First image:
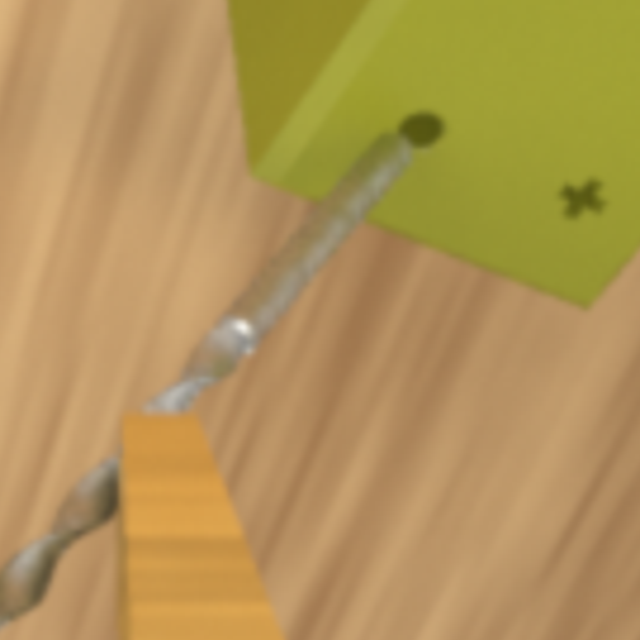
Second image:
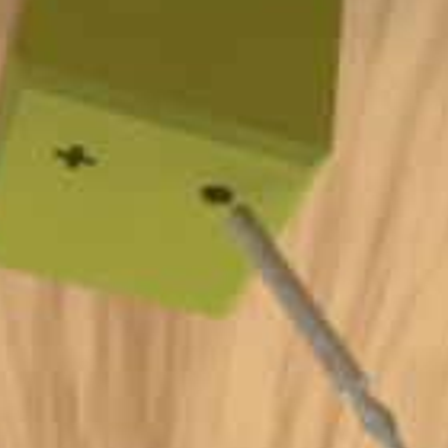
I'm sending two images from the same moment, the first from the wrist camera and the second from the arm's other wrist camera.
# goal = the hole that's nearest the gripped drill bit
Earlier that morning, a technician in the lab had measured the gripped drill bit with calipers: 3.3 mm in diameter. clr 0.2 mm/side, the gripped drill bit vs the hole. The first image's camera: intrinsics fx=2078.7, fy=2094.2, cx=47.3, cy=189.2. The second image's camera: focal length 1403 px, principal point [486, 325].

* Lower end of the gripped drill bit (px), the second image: [235, 212]
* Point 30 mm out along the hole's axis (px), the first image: [485, 399]
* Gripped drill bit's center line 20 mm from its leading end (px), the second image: [327, 346]
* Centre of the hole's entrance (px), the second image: [216, 196]
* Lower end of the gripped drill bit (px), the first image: [396, 147]
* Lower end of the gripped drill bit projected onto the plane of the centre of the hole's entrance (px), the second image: [237, 197]

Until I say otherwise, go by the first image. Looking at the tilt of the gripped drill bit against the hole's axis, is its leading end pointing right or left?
Right

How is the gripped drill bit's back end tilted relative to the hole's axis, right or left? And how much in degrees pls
Left, 31.6 degrees

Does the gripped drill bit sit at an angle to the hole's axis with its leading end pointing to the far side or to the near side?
Far side

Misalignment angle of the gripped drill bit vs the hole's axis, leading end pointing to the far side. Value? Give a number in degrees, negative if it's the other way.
10.7
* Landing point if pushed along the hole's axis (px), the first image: [392, 131]
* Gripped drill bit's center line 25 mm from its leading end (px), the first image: [241, 328]
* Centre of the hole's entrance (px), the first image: [421, 132]
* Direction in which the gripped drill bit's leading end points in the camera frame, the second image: [-0.54, -0.72, 0.43]

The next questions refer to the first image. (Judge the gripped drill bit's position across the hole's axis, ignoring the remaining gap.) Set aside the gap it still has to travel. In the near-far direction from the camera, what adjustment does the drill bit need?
Move it farther from the camera.

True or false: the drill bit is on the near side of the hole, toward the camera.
True
